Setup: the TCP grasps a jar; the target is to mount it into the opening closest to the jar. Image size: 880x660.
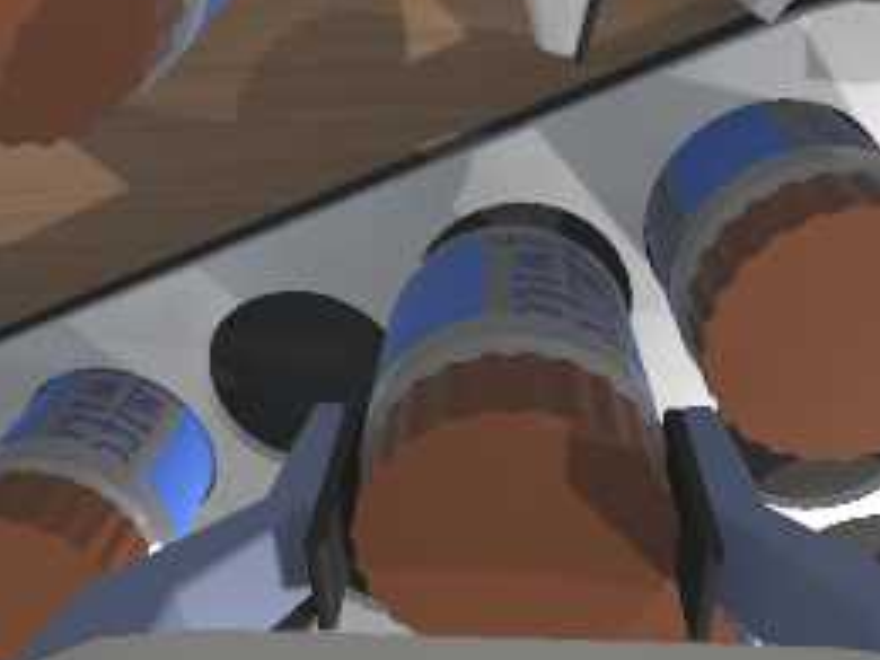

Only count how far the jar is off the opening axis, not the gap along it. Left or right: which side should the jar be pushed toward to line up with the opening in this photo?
right
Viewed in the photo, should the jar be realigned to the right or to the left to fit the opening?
Right
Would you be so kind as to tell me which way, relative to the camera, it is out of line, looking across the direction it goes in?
Toward the camera
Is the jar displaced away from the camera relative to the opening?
No
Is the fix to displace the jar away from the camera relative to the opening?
Yes
